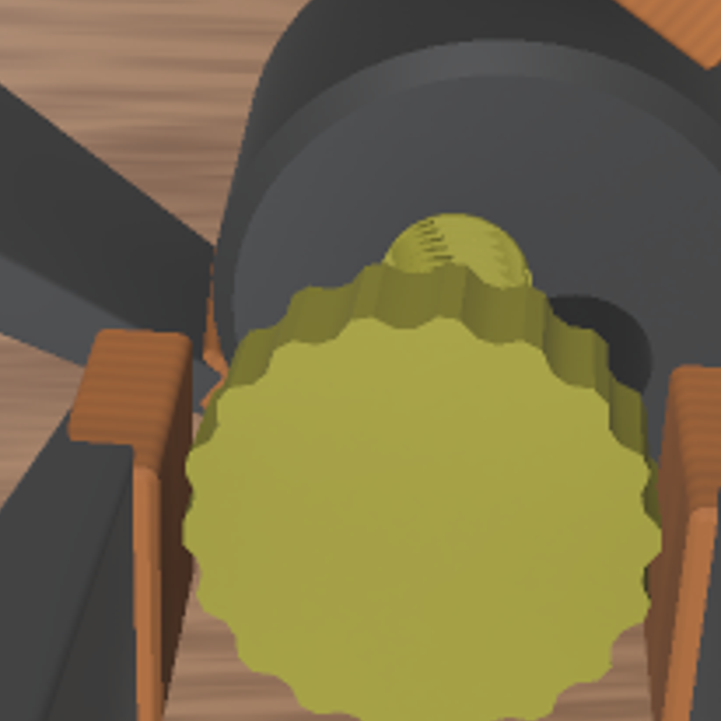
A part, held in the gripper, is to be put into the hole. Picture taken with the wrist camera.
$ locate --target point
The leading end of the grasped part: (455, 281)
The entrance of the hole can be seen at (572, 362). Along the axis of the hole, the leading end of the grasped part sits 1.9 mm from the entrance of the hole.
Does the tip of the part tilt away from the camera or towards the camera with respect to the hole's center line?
away

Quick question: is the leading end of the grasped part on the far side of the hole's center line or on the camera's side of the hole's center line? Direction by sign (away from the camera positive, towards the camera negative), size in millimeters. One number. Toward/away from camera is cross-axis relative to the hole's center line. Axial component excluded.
-8.6

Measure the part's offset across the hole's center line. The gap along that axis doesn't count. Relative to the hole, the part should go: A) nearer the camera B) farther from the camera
B

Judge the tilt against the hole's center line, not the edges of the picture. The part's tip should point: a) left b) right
a

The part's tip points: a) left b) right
b

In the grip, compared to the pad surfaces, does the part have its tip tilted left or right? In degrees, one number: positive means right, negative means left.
3

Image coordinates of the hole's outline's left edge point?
(493, 362)

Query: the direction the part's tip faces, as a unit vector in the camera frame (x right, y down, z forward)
[0.16, -0.36, 0.92]

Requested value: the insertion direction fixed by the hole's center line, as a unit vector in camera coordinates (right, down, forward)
[0.12, -0.47, 0.88]

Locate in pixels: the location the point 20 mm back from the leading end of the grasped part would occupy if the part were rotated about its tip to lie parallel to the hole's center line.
(450, 426)

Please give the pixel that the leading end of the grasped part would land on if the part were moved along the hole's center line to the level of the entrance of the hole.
(456, 269)

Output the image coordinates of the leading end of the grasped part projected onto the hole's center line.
(573, 375)

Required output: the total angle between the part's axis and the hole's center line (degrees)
7
